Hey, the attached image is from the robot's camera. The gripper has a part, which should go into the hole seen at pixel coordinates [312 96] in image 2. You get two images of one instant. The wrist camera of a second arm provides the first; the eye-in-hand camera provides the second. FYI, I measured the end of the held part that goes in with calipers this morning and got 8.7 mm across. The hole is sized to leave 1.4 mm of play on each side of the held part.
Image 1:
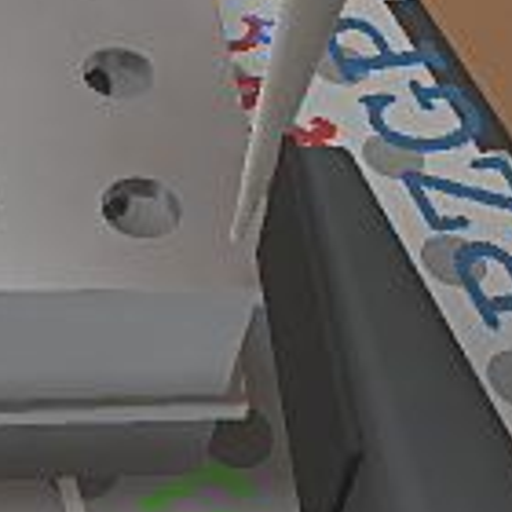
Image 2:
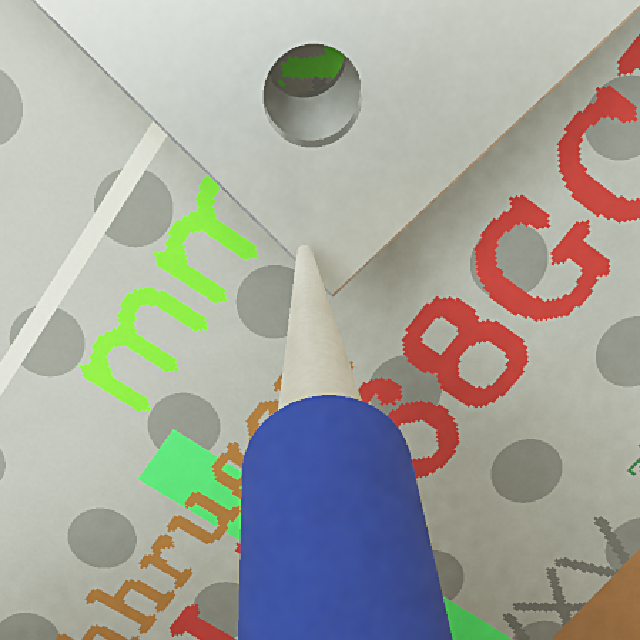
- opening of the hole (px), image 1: (141, 207)
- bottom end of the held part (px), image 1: (236, 238)
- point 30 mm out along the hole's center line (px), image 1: (172, 56)
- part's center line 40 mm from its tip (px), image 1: (305, 19)
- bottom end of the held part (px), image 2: (304, 252)
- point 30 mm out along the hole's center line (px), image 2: (324, 158)
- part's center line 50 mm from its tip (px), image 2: (323, 443)
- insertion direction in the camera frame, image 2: [0.00, -0.50, 0.86]
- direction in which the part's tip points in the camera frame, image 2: [0.00, -0.51, 0.86]
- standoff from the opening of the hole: 7.4 mm
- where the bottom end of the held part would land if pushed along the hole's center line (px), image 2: (302, 233)
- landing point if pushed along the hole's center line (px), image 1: (227, 271)
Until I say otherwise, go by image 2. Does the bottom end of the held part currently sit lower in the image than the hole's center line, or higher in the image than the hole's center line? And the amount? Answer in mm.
lower, 15.9 mm
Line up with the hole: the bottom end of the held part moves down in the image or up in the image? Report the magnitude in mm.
up, 15.9 mm
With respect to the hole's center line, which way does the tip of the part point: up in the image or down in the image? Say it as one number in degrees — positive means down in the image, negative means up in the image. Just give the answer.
-1
